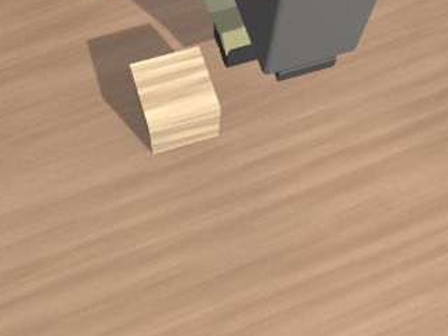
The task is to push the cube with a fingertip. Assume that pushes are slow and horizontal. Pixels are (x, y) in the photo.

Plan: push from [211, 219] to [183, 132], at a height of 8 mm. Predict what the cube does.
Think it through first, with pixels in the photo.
In the photo, it goes mostly up.
The center of mass is at [175, 101]. Projected to the push's height, it's at [175, 108].
The push's line passes through the center of mass.
Pushing up, through the center of mass, slides it with almost no turn.
Answer: It slides along with almost no turn.
